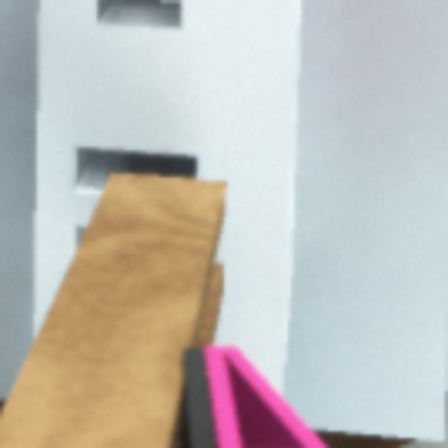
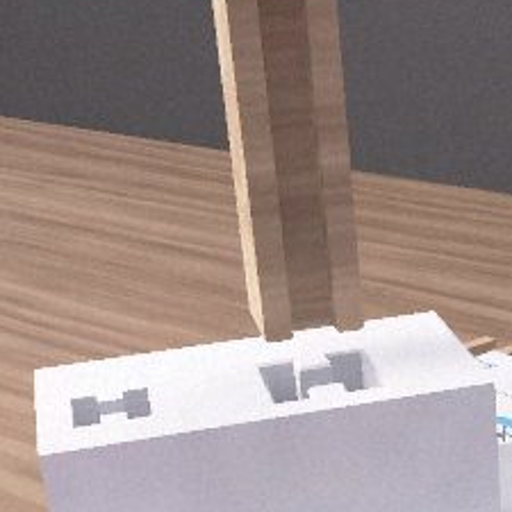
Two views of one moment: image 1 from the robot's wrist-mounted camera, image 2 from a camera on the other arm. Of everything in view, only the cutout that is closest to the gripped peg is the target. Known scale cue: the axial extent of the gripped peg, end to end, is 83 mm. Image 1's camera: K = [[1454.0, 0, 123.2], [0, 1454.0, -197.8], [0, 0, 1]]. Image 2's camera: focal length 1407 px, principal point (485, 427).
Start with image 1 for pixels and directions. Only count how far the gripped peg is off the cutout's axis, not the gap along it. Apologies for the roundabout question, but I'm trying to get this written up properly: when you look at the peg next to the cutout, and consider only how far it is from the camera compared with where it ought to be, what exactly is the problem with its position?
It's too close to the camera

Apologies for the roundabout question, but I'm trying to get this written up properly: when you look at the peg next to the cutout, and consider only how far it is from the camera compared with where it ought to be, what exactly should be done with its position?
Move it farther from the camera

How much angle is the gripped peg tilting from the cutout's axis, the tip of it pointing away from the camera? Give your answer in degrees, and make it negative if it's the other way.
0
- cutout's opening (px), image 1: (134, 212)
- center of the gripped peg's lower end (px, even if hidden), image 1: (167, 232)
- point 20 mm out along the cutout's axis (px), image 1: (113, 267)
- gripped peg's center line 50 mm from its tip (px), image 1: (113, 409)
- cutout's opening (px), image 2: (320, 374)
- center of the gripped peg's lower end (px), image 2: (306, 321)
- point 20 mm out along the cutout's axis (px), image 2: (308, 259)
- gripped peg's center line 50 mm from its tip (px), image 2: (274, 15)
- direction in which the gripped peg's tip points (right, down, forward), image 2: [0.04, 0.91, 0.41]
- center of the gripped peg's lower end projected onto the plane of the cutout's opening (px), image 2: (310, 363)
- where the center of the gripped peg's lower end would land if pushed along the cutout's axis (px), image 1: (173, 212)

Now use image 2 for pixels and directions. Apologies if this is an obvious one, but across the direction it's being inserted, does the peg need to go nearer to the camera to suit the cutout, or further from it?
nearer
